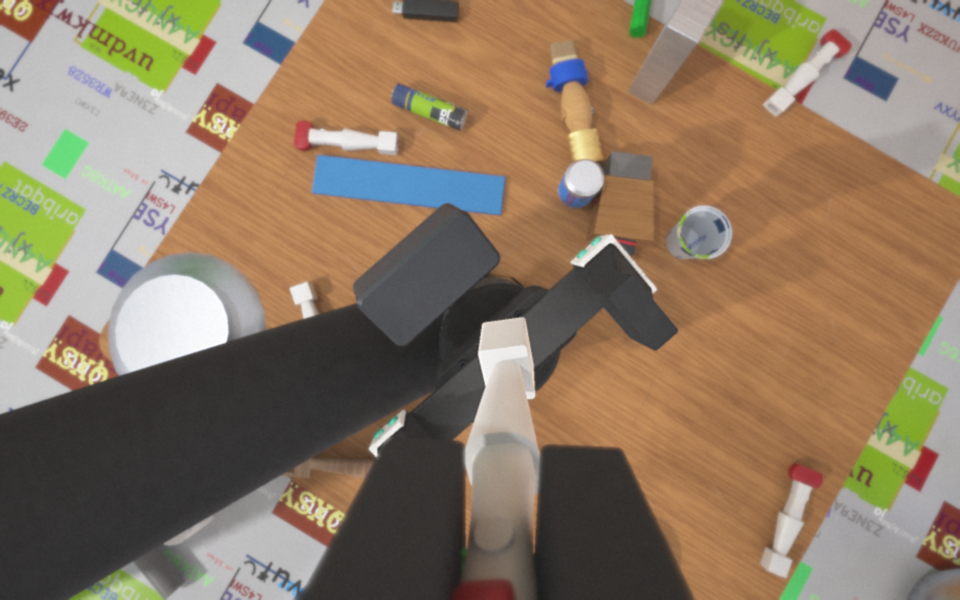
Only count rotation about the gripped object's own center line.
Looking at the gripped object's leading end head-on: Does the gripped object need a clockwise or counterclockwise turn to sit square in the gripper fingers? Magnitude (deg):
counterclockwise, 11°
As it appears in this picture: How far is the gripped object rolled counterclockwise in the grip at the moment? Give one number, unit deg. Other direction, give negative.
11
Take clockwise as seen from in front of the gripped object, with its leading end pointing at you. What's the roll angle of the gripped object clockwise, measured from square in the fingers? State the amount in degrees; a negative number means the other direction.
11
